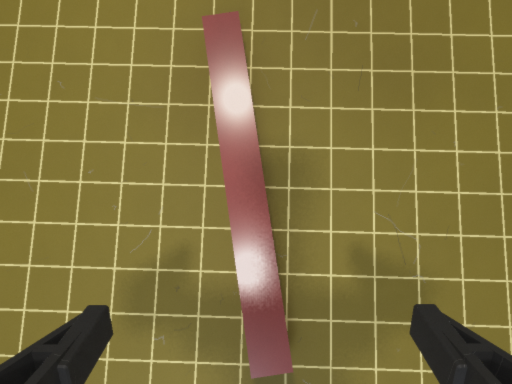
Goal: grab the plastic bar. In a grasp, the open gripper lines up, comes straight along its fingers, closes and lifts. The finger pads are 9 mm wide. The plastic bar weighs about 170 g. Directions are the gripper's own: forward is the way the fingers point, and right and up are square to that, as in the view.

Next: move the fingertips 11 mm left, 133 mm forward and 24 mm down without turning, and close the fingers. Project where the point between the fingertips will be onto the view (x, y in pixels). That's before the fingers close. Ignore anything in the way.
[244, 226]

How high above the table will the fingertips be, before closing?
8 mm

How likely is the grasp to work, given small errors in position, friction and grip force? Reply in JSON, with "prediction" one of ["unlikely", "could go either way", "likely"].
{"prediction": "likely"}
